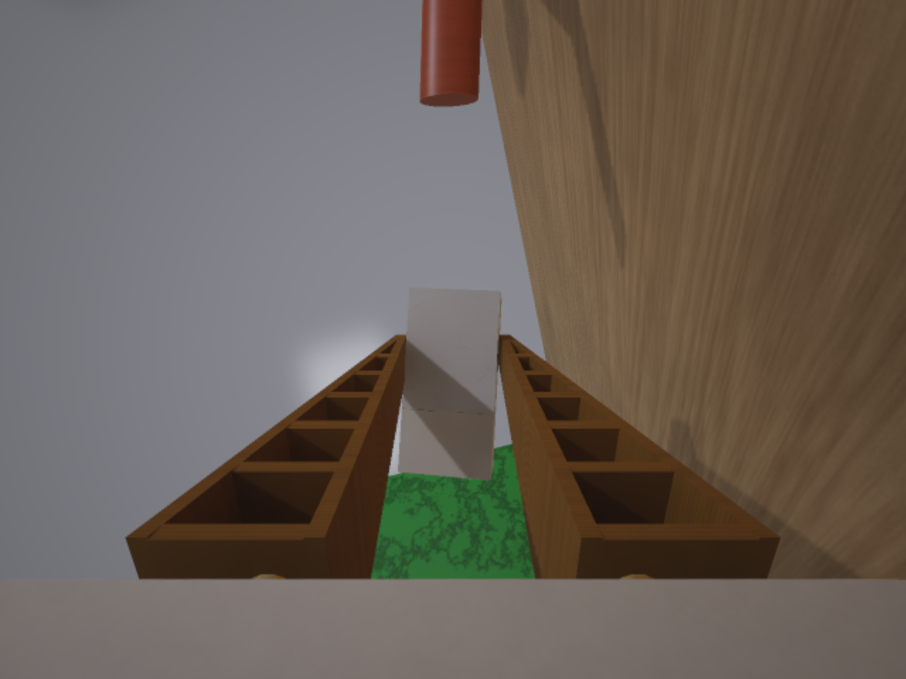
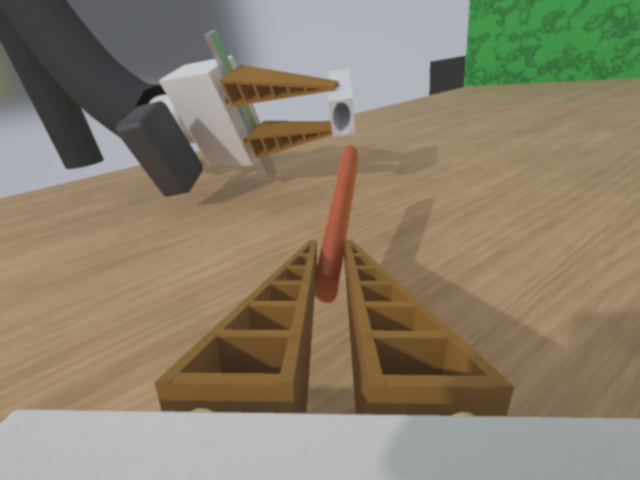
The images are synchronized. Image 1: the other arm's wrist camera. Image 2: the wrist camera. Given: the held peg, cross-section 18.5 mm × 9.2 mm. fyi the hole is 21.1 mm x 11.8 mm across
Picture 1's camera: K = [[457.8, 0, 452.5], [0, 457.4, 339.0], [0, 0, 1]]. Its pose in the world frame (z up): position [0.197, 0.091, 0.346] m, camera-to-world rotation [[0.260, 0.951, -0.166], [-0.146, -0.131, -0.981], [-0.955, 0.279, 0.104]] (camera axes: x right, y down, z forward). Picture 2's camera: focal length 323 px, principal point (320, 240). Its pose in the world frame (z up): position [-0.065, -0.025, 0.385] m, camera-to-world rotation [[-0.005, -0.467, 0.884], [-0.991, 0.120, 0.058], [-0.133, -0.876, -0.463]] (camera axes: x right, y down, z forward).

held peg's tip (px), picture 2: (349, 160)
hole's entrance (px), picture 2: (342, 118)
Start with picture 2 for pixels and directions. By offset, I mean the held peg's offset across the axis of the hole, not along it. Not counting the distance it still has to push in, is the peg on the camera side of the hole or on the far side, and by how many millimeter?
On the camera side, 6.7 mm.
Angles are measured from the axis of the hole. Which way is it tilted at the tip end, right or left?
right
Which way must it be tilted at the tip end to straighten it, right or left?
left
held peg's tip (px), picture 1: (448, 100)
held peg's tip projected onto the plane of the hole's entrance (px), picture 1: (437, 294)
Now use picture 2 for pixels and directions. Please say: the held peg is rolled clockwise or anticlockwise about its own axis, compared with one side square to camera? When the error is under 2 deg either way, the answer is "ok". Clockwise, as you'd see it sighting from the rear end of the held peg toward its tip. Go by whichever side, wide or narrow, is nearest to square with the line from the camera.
anticlockwise
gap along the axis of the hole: 59.7 mm
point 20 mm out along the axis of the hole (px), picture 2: (343, 133)
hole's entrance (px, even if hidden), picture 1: (457, 293)
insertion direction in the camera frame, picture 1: [-0.06, 1.00, -0.05]
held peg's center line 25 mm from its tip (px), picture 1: (451, 13)
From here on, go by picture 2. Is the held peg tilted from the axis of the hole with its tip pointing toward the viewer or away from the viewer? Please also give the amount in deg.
0 deg
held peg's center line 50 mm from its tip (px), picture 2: (336, 228)
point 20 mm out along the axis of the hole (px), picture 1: (461, 225)
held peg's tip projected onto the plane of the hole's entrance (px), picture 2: (346, 108)
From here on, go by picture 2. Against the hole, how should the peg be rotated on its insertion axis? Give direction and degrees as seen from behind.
Anticlockwise 7°
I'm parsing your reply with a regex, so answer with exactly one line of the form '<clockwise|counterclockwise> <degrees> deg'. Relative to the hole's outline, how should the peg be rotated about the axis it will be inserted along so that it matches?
counterclockwise 7 deg
